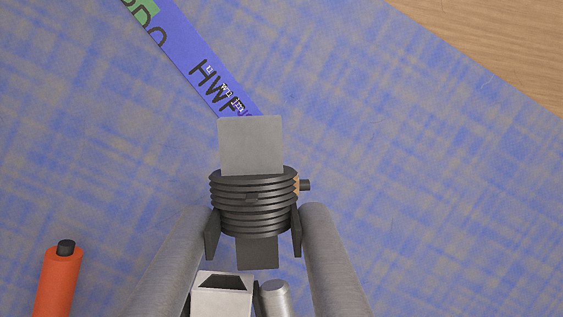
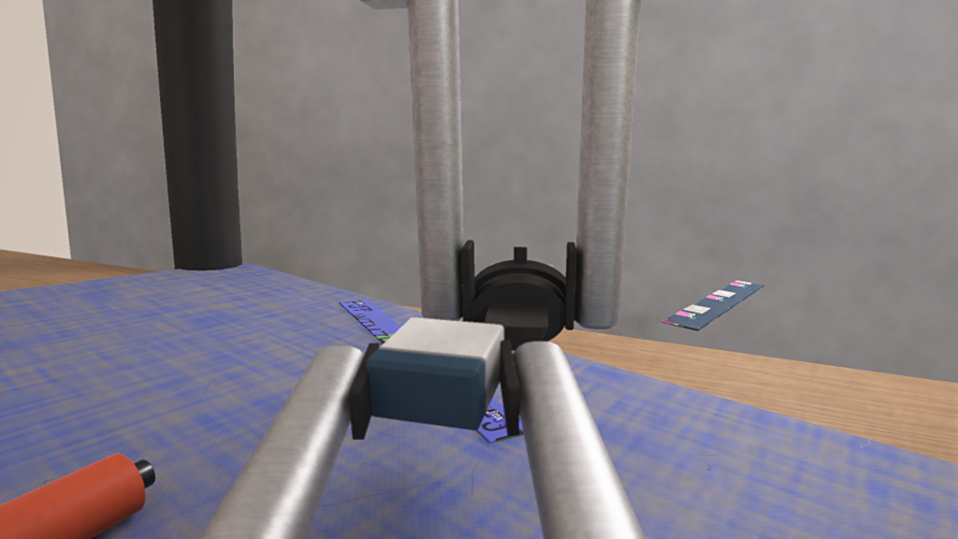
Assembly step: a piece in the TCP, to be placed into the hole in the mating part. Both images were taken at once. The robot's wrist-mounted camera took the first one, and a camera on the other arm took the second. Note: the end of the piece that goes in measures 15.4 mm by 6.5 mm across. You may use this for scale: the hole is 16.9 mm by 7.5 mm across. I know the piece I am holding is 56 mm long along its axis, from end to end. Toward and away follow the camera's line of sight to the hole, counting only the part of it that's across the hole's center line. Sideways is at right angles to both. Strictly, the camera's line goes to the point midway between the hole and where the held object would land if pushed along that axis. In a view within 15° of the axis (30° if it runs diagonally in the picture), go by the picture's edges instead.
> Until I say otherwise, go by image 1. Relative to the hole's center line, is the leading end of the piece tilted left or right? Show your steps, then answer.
Leading end at (258, 264)
50 mm back along its center line: (251, 134)
If it were straight, that would be at (272, 135)
The difference has a component of 21.2 px left
At about 2.95 px/mm, that's 21.2 / 2.95 = 7.2 mm
Its rear end leans asin(7.2 / 50) = 8° that way, so its leading end points right
Answer: right
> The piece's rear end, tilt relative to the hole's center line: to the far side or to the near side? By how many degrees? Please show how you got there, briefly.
Leading end at (258, 264)
50 mm back along its center line: (251, 134)
If it were straight, that would be at (272, 135)
The difference has a component of 0.4 px to the far side
At about 0.55 px/mm, that's 0.4 / 0.55 = 0.7 mm
Its rear end leans asin(0.7 / 50) = 1° that way, so its leading end points to the near side
Answer: far side, 1°
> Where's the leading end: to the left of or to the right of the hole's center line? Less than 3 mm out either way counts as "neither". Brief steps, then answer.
Leading end at (258, 264), hole at (224, 281)
Gap along the axis ≈ 8.0 mm
Pushed straight in, it lands at (256, 283)
Its miss has a component of 32.5 px right
Scale that way ≈ 2.61 px/mm
Offset = 32.5 / 2.61 = 12.5 mm
Answer: right
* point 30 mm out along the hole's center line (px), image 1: (229, 209)
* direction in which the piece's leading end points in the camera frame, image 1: [0.03, 0.97, 0.25]
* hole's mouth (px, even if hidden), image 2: (456, 345)
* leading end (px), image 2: (515, 339)
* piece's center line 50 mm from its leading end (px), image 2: (521, 280)
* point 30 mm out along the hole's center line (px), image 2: (486, 303)
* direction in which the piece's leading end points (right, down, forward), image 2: [-0.11, 0.26, -0.96]
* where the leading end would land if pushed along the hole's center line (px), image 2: (509, 352)
